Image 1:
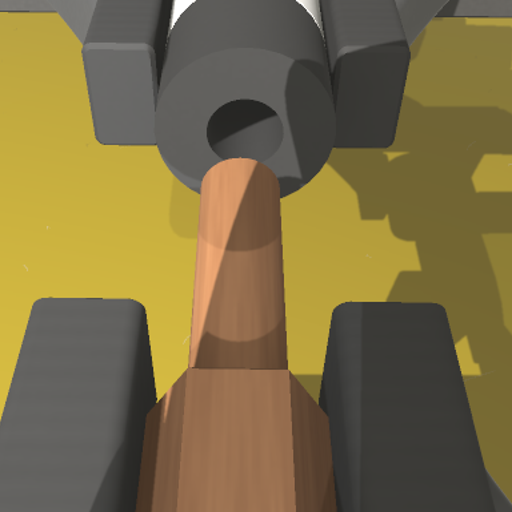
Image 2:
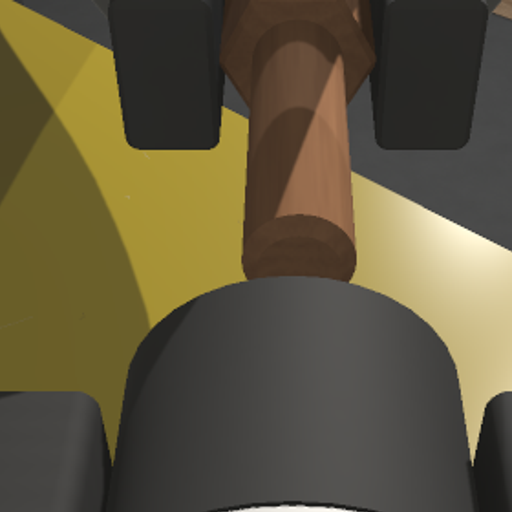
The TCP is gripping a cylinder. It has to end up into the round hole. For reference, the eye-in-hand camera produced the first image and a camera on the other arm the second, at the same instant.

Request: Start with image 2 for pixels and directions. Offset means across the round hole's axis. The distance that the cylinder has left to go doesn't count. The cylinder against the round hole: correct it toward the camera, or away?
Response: away
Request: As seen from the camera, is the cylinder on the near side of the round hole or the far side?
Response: near
